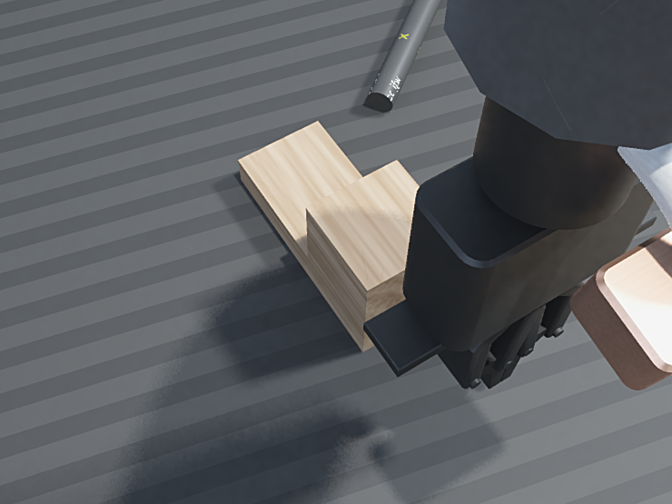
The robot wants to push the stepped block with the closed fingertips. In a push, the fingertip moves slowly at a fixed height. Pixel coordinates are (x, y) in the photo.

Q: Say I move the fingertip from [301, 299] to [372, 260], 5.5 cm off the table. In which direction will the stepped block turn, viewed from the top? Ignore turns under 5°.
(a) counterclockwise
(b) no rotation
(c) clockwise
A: a
